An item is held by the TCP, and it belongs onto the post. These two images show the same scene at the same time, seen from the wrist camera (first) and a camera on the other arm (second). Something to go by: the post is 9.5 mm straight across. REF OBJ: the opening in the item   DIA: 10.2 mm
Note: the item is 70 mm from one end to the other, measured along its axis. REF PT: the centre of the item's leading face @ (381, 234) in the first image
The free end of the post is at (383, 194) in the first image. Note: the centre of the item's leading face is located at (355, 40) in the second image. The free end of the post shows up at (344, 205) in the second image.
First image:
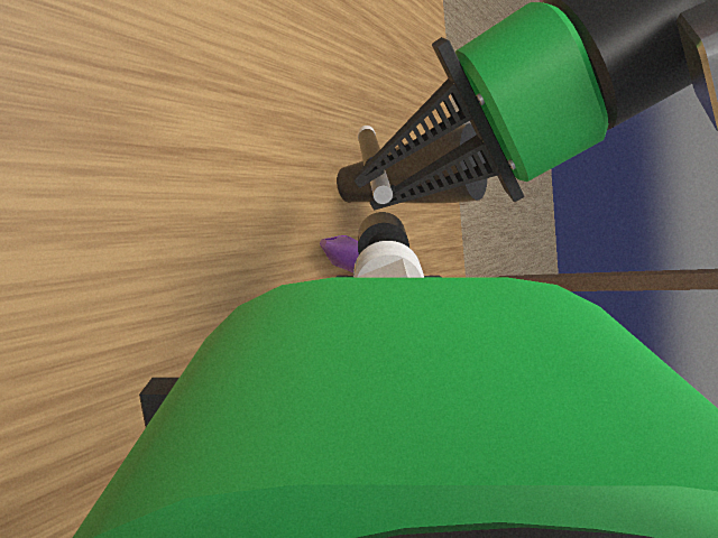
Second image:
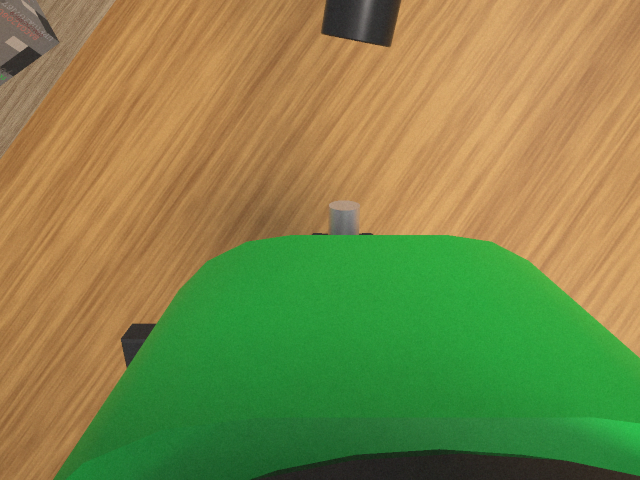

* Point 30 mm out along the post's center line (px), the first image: (389, 219)
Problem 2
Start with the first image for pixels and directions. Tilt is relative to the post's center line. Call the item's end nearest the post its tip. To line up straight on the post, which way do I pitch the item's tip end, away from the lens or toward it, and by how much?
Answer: Toward the lens, 11°
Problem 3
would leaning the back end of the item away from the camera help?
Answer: yes
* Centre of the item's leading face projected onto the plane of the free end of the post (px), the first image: (372, 195)
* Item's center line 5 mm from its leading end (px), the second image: (359, 20)
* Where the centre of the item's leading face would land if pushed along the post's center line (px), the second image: (351, 200)
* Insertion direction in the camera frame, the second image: [0.01, 0.92, 0.40]
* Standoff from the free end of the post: 45 mm
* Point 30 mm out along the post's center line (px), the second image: (346, 101)
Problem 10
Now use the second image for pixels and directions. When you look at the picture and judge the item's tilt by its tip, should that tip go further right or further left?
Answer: The tip should go further right.
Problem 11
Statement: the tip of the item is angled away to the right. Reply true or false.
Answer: false
